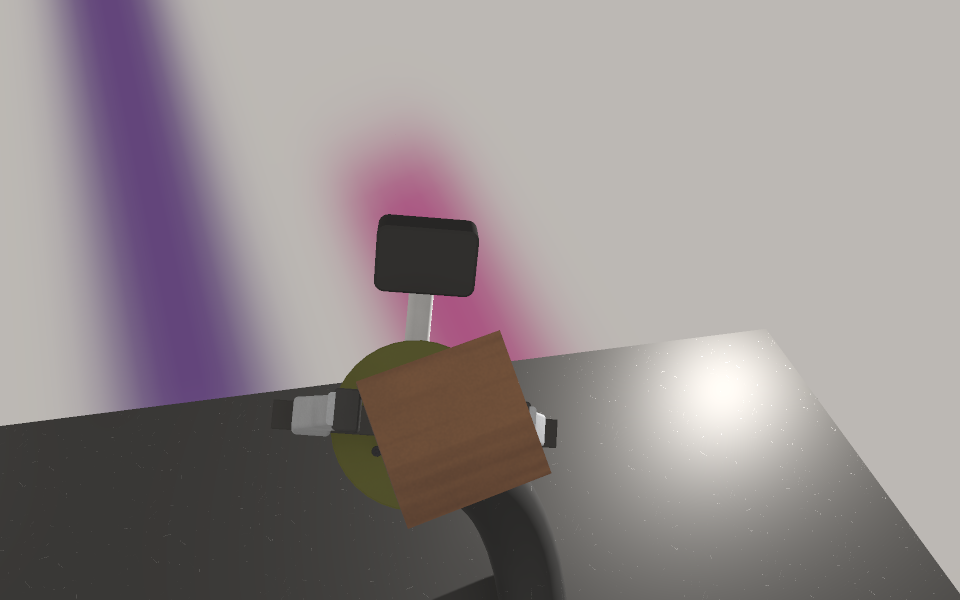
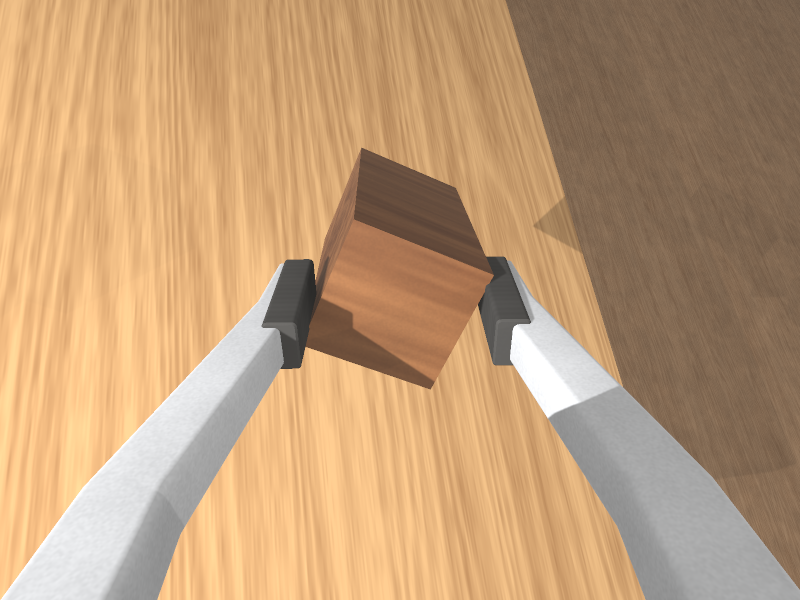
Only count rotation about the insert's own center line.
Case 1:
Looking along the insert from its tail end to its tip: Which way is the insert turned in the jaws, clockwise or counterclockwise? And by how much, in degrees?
clockwise, 24°
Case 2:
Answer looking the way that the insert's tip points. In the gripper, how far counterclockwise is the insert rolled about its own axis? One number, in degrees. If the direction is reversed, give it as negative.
-24
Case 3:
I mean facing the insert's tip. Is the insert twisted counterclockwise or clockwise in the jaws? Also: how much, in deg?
counterclockwise, 24°
